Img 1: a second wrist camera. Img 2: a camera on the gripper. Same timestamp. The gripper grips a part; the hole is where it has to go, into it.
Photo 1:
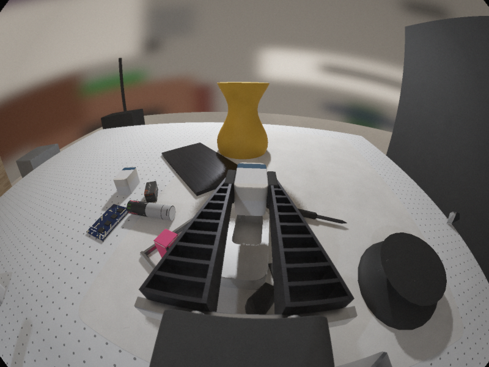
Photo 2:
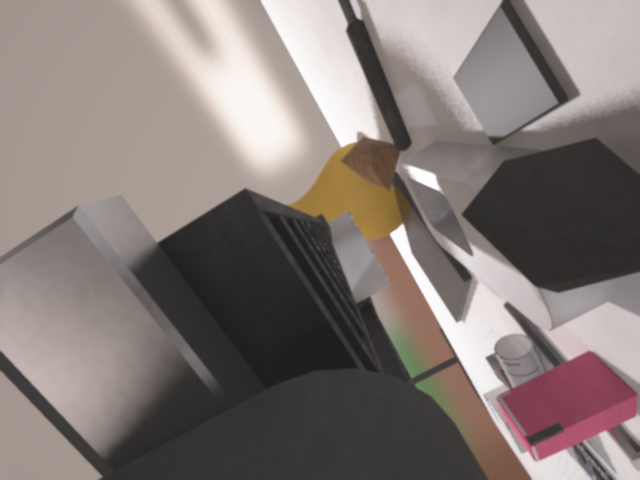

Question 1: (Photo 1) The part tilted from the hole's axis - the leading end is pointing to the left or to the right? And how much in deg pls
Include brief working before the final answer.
Leading end at (250,200)
20 mm back along its center line: (251,181)
If it were straight, that would be at (251,181)
The difference has a component of 0.0 px to the right
At about 1.17 px/mm, that's 0.0 / 1.17 = 0.0 mm
Its back end leans asin(0.0 / 20) = 0° that way
So: 0°
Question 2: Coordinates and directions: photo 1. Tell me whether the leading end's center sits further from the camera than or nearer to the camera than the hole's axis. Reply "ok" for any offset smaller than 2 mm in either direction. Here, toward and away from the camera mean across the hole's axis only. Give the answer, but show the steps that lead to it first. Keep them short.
Photo 1: leading end at (250,200), hole at (248,227)
Photo 2: leading end at (367,243), hole at (436,213)
Let g be the gap along the axis, d the offset away from photo 1's camera, and s the offset to the right in photo 1
s ≈ 1.1 mm
In photo 1 it looks 25.0 mm out along the axis: 0.7 g + 0.71 d = 25.0
In photo 2 it looks 29.7 mm out along the axis: 0.98 g + 0.19 d - 0.06 s = 29.7
Solving: g = 29.1 mm, d = 6.5 mm
So: Further
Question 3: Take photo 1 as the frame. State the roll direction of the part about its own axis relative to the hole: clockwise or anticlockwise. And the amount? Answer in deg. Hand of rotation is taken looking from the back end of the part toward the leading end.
Anticlockwise, 4°
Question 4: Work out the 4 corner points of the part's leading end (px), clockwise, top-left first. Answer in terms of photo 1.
(238,187), (263,188), (265,216), (234,215)
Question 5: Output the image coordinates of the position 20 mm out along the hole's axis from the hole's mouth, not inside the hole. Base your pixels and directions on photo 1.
(248,212)
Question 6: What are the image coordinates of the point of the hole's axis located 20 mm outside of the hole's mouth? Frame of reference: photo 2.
(391,238)
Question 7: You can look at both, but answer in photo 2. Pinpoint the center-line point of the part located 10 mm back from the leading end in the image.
(346,255)
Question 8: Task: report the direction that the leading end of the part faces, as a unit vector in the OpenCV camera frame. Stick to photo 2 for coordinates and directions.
[0.86, -0.50, -0.11]
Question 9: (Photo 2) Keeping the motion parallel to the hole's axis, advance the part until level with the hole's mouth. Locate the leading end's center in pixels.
(430,208)
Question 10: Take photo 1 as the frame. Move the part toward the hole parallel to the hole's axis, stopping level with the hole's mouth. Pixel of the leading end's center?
(249,223)
